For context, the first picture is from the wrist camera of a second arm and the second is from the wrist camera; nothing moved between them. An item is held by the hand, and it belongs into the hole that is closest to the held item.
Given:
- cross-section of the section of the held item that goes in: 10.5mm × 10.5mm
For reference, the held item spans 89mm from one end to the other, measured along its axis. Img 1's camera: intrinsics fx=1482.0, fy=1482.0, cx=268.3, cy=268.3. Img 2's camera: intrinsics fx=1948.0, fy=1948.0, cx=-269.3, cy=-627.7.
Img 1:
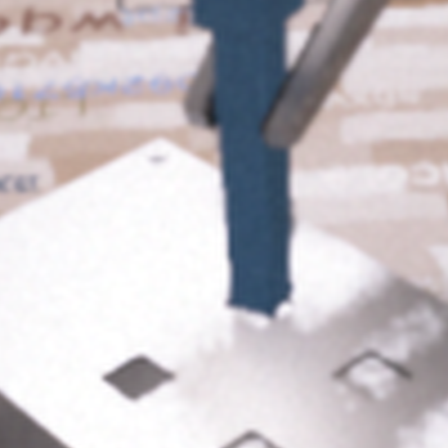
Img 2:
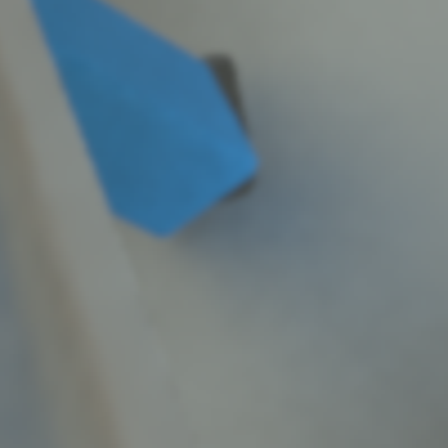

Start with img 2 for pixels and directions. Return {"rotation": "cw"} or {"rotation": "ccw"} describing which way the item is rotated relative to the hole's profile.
{"rotation": "ccw"}
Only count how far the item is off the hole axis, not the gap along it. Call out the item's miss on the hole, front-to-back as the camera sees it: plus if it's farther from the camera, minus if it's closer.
-0.7 mm
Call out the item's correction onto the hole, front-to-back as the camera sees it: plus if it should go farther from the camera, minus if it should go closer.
+0.7 mm
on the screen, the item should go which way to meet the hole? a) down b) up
b
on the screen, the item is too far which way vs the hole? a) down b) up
a
